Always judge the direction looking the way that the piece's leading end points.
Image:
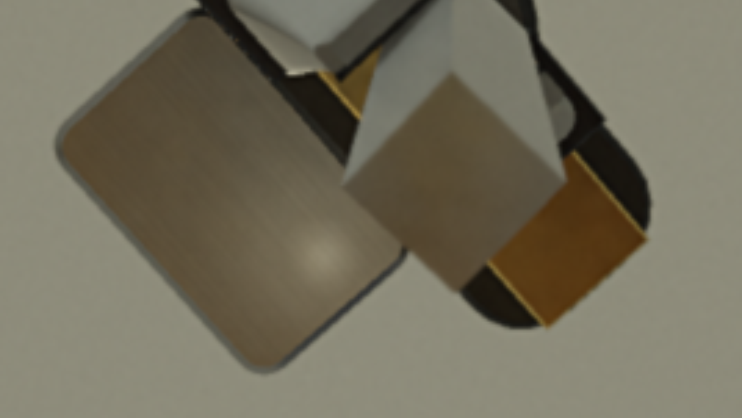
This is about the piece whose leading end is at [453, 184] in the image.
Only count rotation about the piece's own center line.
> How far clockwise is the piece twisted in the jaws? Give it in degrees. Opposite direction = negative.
5
